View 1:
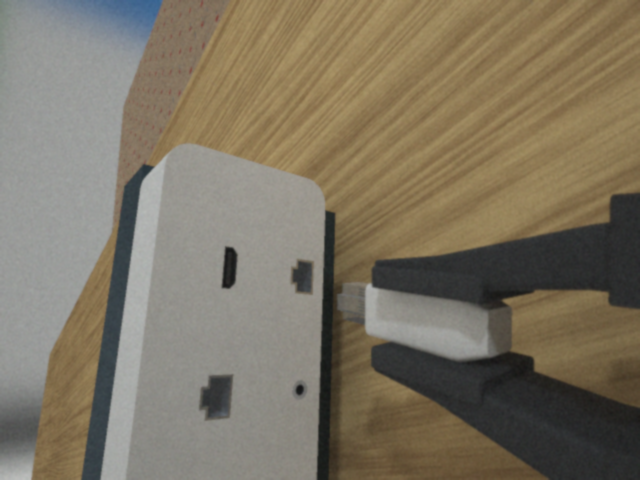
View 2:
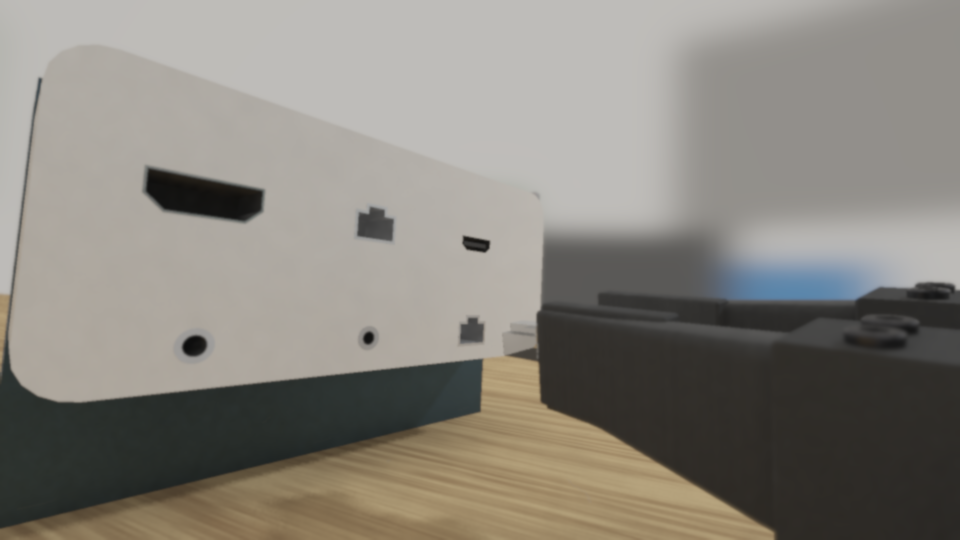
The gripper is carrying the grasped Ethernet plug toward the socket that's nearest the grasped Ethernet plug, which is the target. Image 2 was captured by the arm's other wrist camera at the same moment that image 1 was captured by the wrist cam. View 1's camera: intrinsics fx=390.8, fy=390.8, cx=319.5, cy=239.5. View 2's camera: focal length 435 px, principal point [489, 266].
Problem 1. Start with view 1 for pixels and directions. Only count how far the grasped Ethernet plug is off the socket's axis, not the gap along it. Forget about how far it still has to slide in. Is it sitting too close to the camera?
Yes

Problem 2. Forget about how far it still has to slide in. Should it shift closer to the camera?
No

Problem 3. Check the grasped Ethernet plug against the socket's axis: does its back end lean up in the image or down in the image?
Down

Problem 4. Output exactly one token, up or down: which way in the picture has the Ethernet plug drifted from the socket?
down

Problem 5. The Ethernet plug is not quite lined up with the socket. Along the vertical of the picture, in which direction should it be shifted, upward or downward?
Upward

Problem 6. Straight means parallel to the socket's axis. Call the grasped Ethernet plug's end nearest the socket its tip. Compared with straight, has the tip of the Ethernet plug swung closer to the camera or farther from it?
farther

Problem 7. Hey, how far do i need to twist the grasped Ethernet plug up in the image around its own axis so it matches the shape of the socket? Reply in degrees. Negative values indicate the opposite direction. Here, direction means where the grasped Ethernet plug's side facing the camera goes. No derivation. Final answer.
9
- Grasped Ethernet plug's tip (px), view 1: [350, 300]
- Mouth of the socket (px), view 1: [304, 276]
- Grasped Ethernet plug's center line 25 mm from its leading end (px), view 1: [408, 312]
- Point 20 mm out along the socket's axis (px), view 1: [337, 272]
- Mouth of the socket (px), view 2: [472, 333]
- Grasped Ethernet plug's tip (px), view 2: [517, 340]
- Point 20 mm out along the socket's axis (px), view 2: [516, 339]
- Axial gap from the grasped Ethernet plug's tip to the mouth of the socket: 27.9 mm
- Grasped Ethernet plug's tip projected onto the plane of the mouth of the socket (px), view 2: [451, 331]
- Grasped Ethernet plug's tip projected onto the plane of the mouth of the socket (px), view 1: [301, 302]

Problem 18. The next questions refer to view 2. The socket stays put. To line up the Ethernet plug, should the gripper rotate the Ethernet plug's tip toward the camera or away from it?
Rotate the tip 9° toward the camera.

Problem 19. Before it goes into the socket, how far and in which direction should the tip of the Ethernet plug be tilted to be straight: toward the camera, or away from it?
9° toward the camera
